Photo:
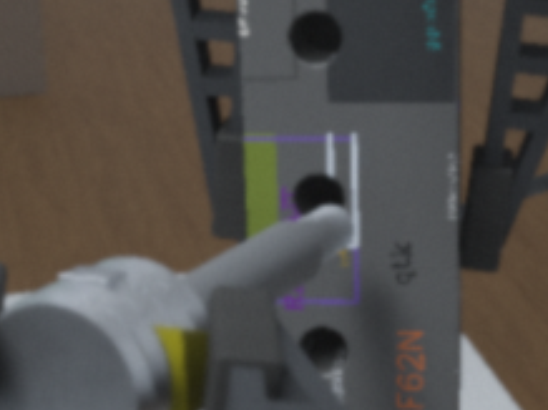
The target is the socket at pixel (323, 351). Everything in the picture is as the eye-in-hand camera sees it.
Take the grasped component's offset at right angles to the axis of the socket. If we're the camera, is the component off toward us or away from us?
toward us
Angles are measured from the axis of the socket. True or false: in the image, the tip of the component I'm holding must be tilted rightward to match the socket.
False
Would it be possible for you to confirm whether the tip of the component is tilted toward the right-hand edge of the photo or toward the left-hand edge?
It is tilted toward the right-hand edge.
